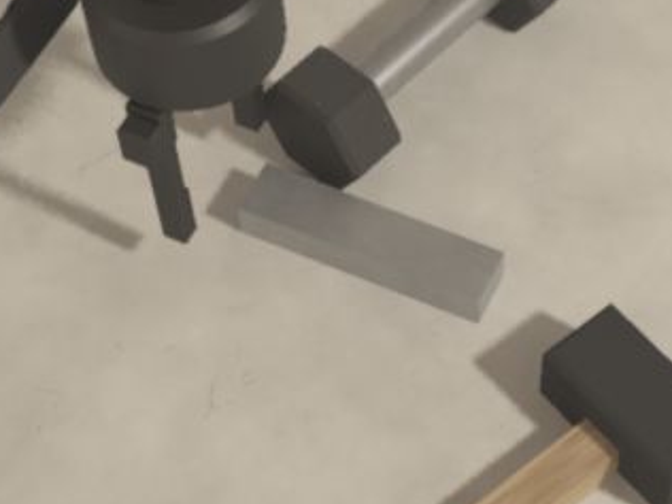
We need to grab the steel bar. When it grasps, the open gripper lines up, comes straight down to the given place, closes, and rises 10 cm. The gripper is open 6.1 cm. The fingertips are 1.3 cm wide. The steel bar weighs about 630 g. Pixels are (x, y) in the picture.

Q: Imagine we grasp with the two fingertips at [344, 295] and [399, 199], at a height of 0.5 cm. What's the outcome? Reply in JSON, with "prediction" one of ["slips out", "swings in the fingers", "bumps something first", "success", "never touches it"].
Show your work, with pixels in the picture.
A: Way in: clear.
The fingers overlap it by 1.6 cm from their tips.
Width at the pads: 2.9 cm
Once gripped, the pads press on it head-on.
Weight: about 630 g
Center of mass: [370, 242], 0.0 cm horizontally from the middle of where it's gripped
The pads can hold that.
Answer: {"prediction": "success"}
